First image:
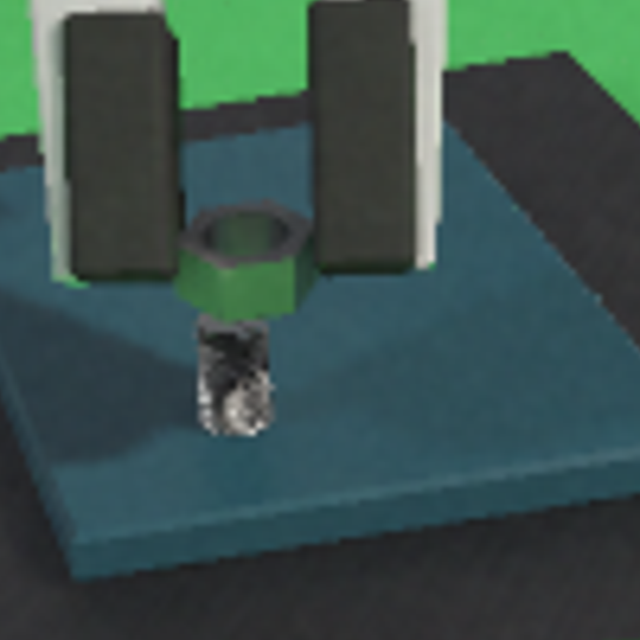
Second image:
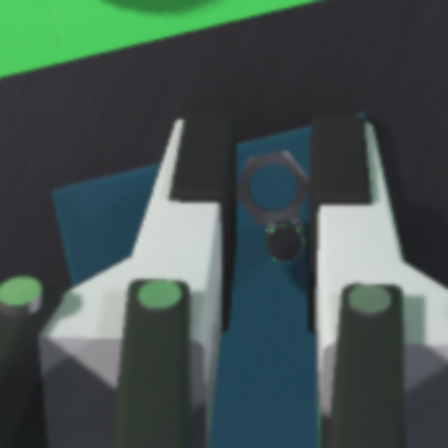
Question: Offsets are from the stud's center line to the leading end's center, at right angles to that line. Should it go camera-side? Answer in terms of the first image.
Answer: No.

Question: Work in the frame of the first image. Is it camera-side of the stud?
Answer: Yes.

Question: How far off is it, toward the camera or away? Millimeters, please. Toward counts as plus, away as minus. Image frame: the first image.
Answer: +9.6 mm

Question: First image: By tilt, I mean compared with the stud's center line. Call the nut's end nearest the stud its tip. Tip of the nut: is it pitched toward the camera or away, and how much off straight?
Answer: Away, 6°

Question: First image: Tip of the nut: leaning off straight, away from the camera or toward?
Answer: Away

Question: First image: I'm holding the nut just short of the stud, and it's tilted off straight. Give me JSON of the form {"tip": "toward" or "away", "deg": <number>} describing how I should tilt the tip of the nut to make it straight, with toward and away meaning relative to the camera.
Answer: {"tip": "toward", "deg": 6}

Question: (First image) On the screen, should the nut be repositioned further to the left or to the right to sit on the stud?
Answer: It should be repositioned further to the left.

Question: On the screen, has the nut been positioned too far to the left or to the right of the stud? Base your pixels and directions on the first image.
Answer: It has been positioned too far to the right.

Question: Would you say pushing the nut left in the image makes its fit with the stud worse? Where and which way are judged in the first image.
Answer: No
